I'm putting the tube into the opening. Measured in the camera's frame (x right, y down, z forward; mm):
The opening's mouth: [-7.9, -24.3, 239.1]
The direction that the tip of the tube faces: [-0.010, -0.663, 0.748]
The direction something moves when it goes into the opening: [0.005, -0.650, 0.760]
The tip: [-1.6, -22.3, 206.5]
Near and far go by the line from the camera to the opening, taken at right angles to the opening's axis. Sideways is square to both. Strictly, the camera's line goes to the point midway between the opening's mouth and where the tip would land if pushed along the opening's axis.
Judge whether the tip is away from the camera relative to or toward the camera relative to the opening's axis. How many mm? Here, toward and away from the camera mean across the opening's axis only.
20 mm toward
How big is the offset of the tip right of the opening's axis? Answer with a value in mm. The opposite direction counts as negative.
6
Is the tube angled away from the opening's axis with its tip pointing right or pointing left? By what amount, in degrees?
1 degree left
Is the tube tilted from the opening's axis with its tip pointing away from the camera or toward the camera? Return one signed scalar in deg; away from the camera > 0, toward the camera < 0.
-1
